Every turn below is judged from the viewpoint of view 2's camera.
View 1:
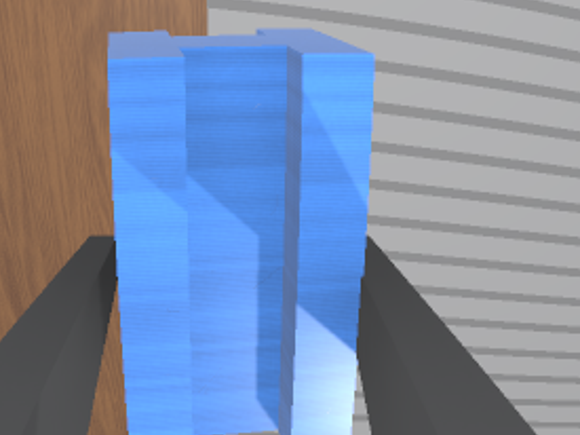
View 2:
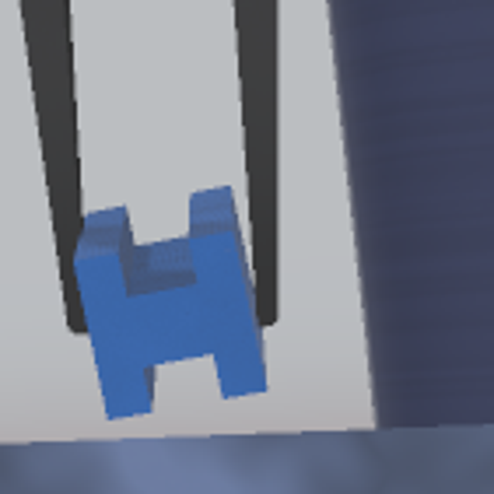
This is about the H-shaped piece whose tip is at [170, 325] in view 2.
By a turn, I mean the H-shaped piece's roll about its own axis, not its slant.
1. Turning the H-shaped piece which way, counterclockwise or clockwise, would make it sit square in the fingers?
Clockwise
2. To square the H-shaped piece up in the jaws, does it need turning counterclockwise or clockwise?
Clockwise
